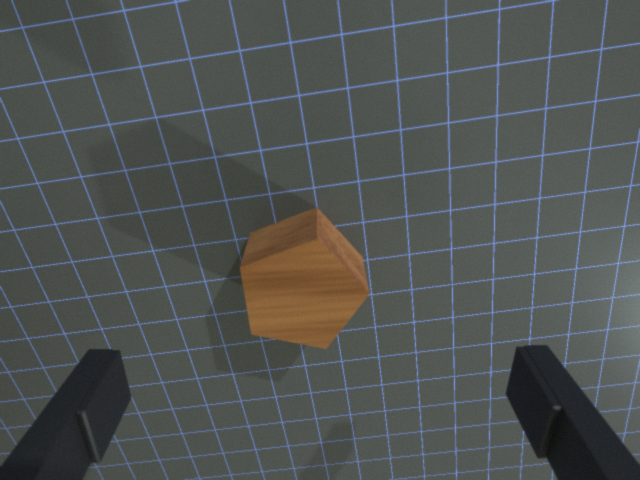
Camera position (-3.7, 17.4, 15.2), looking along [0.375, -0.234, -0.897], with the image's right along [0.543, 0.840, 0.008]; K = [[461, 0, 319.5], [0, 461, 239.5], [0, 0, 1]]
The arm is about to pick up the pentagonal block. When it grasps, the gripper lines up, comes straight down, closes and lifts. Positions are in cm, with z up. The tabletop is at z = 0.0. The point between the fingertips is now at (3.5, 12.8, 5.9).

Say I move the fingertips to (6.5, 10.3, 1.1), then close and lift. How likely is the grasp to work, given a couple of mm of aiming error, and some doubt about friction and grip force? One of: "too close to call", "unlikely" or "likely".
unlikely

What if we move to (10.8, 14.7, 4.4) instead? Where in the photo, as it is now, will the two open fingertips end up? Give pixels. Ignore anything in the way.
(334, 458) and (629, 455)

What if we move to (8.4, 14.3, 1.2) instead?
(288, 354) and (548, 351)

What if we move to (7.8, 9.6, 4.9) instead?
(156, 477) and (459, 474)

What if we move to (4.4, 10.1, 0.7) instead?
(140, 323) and (403, 321)
